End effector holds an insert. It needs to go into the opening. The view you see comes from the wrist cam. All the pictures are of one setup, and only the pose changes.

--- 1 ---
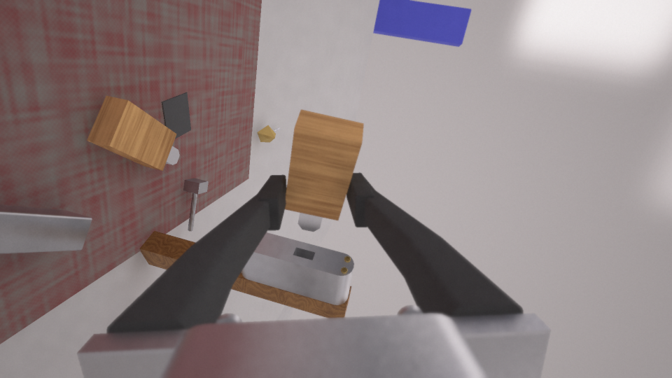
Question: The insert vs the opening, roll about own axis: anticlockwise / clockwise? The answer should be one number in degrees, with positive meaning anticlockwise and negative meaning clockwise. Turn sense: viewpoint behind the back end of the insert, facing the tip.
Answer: 9

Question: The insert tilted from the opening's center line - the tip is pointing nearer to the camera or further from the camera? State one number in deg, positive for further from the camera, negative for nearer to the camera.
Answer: -1

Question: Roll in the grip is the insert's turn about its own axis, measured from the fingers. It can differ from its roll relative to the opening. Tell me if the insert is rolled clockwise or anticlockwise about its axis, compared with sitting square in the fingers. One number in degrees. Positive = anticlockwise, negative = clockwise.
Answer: -10

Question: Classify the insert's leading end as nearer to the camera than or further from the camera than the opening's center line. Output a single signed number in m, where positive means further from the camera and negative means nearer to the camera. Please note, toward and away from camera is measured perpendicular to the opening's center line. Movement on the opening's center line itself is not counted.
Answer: -0.0011
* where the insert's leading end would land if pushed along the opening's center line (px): (308, 254)
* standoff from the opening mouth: 0.0295 m

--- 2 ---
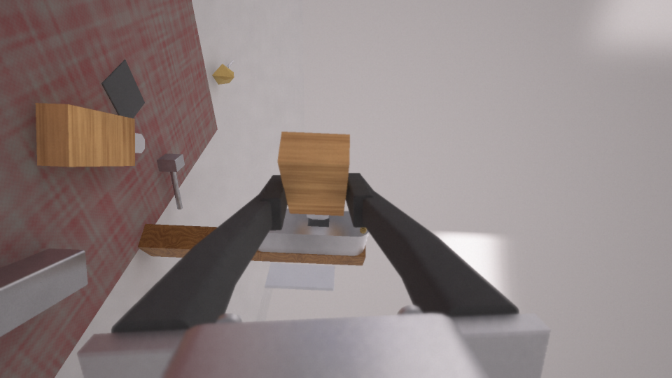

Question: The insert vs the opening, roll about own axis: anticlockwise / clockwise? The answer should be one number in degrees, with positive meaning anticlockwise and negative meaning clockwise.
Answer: 0

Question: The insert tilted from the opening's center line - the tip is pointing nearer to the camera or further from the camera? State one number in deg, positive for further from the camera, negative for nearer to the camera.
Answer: 0

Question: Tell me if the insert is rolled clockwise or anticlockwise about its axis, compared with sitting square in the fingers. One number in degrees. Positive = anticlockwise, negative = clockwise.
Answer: -5

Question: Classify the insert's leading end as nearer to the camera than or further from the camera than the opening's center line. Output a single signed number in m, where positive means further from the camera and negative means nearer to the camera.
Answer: 0.0000
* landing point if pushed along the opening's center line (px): (318, 221)
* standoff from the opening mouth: 0.0079 m
